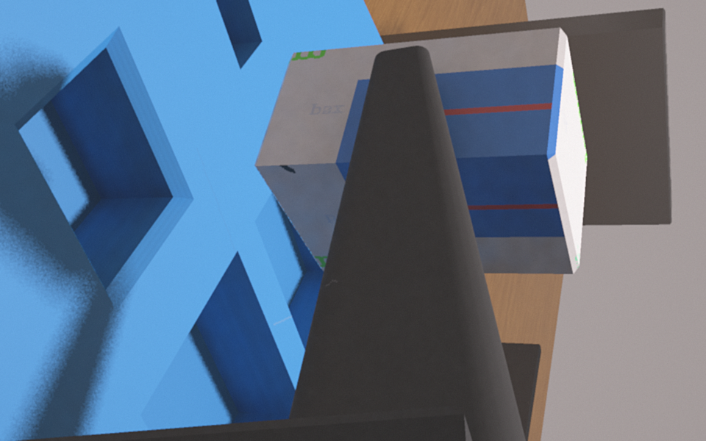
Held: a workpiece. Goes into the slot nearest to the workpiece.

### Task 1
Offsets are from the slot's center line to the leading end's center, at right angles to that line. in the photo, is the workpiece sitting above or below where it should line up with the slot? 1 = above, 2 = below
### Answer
2
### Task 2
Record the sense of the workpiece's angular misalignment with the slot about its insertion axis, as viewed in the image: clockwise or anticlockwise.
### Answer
anticlockwise
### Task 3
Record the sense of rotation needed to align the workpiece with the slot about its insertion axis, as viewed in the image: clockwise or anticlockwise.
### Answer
clockwise
